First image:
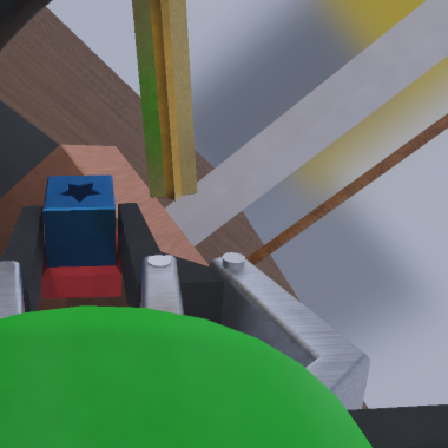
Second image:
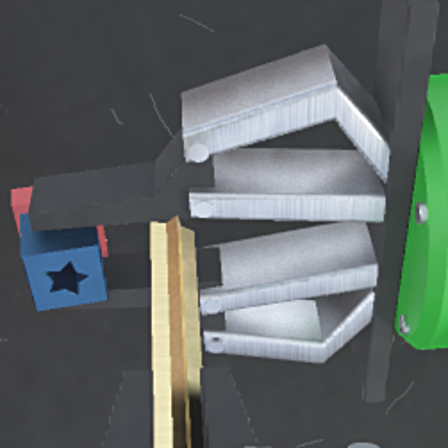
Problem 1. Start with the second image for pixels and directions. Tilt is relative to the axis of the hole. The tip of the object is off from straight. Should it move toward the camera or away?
away

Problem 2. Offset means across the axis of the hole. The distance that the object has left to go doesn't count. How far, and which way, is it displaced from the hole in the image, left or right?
25 mm right

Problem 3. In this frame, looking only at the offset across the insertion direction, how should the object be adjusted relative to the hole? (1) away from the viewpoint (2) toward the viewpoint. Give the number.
1

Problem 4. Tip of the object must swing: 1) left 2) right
1

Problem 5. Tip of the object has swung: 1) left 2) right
2
